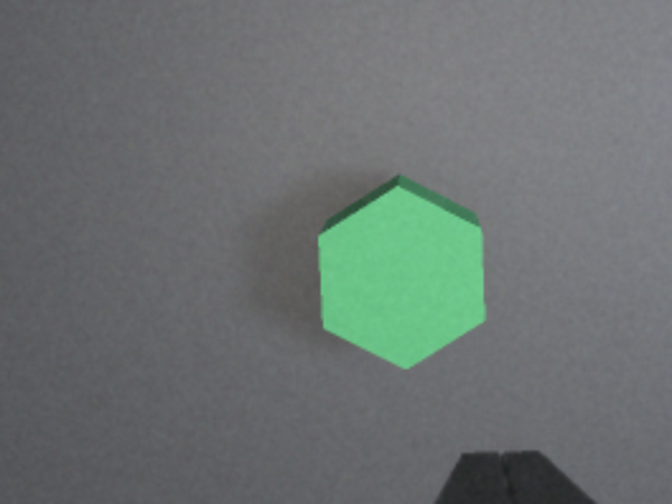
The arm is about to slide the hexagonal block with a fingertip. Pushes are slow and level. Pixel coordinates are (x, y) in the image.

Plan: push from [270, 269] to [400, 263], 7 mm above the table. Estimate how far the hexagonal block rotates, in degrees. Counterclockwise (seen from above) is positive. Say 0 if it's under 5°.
0
